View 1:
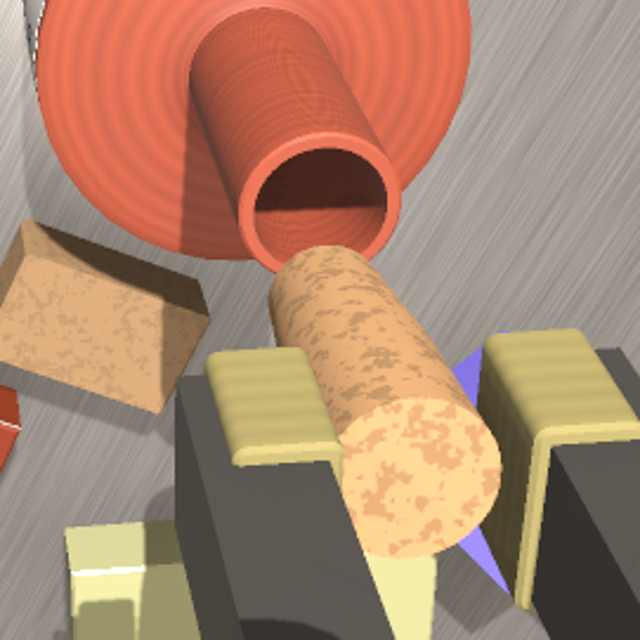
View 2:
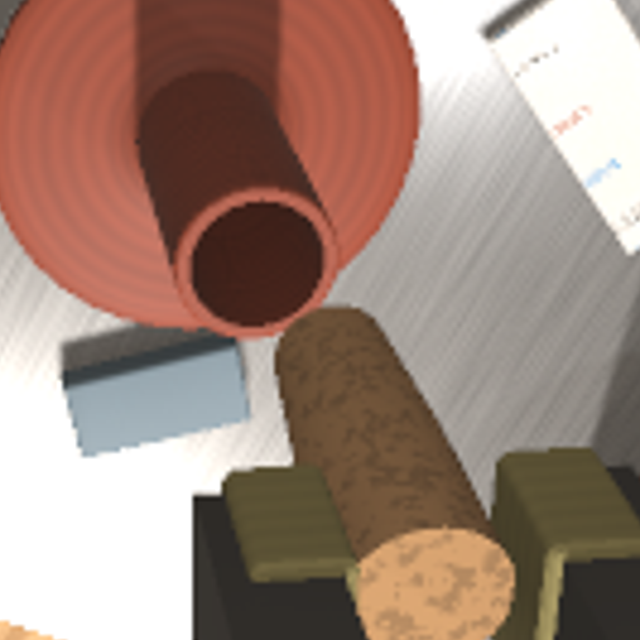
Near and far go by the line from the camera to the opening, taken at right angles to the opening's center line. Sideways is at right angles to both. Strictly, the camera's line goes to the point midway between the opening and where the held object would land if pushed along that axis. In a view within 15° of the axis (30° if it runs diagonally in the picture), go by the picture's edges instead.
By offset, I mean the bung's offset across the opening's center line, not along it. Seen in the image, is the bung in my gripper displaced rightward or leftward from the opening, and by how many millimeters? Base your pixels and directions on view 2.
Rightward, 3.5 mm
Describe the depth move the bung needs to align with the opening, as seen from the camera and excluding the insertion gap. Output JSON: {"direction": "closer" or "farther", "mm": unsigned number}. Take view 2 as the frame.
{"direction": "closer", "mm": 2.2}
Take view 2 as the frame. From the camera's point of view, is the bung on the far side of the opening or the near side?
The far side
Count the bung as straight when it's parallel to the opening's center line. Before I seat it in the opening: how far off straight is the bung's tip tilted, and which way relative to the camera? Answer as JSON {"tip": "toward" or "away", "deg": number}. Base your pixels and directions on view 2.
{"tip": "toward", "deg": 6}
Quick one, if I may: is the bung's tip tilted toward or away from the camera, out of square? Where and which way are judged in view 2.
Toward
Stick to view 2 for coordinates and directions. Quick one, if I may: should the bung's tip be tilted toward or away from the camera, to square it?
Away
